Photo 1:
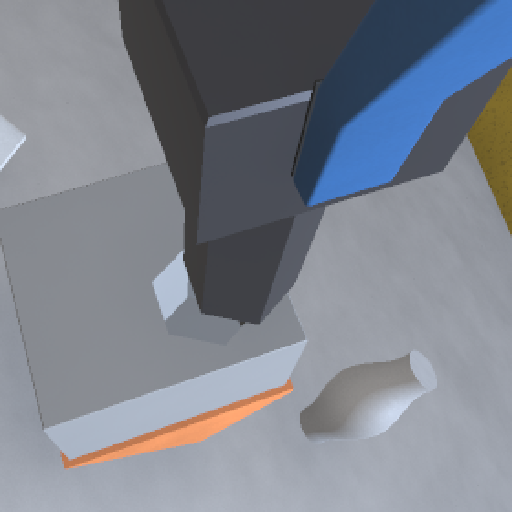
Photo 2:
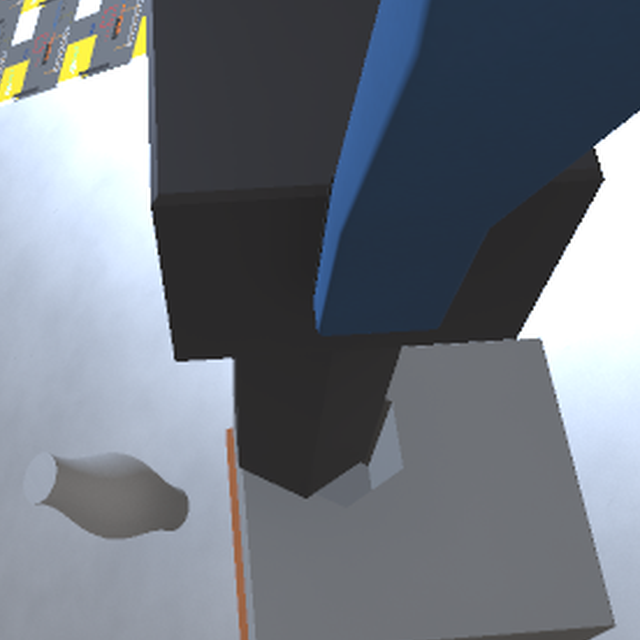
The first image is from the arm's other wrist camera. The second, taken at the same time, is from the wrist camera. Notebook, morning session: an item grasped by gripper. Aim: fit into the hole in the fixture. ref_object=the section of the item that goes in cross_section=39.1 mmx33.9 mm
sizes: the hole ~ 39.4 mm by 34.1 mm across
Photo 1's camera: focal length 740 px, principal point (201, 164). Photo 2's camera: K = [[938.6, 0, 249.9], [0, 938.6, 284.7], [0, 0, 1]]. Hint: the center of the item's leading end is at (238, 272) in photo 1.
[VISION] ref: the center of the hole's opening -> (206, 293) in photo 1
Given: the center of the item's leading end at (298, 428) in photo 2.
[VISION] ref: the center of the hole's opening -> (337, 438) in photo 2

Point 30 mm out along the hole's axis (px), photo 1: (209, 260)
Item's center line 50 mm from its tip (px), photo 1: (252, 207)
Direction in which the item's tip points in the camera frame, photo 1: [-0.03, 0.49, 0.87]
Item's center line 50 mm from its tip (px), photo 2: (309, 346)
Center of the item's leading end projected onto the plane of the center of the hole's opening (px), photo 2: (296, 441)
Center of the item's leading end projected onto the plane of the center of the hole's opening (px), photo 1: (236, 283)
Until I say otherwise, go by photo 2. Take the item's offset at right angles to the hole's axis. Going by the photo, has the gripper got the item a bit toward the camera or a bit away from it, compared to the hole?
A bit toward the camera, 4 mm.
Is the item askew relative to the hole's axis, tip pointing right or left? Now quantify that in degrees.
Right, 0.6°
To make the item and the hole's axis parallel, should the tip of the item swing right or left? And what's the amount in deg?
Left, 0.6°
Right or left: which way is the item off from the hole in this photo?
It's off to the left.
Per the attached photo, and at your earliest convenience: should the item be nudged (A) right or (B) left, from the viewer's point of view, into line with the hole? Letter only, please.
A
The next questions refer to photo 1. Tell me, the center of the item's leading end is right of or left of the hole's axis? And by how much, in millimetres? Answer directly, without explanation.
Right, 10 mm
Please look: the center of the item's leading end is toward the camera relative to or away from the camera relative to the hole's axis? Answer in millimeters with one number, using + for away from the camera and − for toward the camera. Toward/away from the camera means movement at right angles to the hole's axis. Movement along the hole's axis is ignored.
5
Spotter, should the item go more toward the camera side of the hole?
Yes
